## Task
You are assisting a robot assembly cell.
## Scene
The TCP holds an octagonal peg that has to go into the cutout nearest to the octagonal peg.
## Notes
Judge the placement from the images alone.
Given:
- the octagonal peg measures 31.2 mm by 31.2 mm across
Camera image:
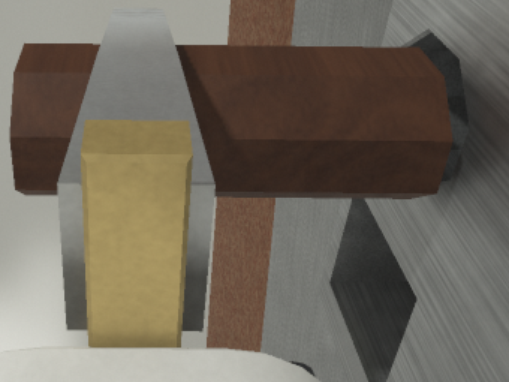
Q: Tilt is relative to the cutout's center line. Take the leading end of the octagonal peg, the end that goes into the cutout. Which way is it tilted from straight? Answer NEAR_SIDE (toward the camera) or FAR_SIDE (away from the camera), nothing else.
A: NEAR_SIDE

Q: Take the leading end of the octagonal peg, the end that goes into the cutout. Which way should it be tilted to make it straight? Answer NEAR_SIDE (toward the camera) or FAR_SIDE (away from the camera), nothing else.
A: FAR_SIDE

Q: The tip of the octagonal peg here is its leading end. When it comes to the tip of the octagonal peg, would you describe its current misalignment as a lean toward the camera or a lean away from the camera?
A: Toward

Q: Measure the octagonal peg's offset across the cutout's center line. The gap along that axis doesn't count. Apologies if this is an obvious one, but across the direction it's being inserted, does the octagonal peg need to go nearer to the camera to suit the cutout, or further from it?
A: further

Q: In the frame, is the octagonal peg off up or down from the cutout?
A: down

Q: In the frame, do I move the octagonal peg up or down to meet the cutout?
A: up

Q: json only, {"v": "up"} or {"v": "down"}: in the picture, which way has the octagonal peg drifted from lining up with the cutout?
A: {"v": "down"}
